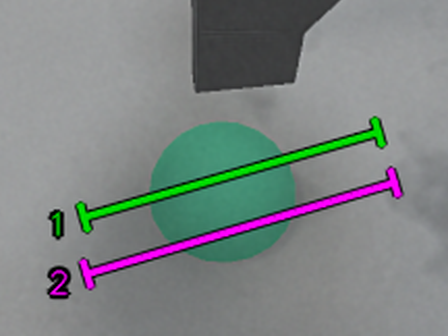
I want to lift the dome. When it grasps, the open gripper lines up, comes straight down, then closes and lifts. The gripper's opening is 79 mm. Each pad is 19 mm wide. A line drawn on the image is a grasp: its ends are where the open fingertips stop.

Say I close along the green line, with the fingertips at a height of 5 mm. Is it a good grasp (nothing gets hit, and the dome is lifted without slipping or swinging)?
Yes.
